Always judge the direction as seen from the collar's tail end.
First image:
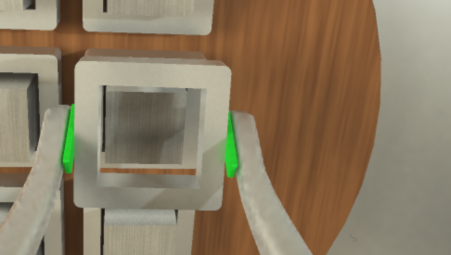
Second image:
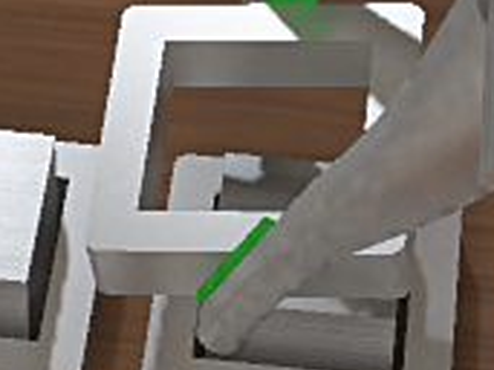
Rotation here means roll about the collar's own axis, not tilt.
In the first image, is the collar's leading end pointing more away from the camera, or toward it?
Away
